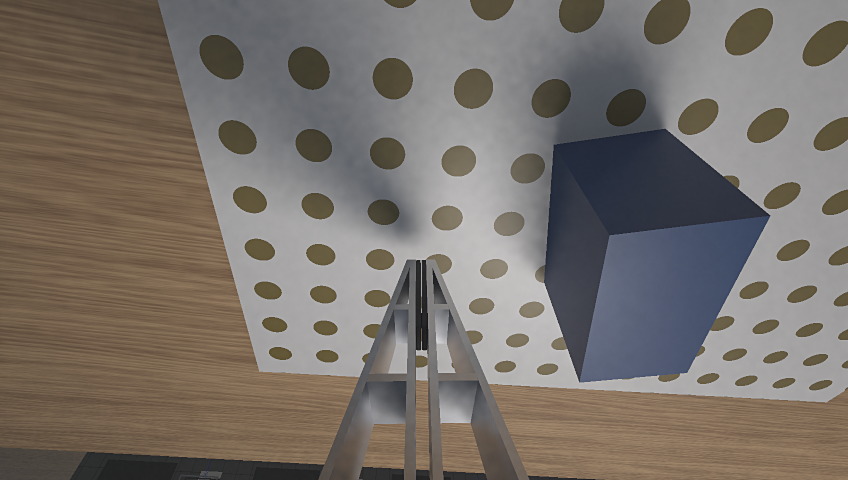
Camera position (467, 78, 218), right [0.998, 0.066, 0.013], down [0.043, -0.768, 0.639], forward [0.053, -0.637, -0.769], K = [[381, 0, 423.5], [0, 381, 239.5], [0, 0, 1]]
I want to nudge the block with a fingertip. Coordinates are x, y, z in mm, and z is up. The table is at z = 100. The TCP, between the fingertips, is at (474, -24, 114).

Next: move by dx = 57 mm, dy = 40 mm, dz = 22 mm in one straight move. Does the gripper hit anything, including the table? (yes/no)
yes
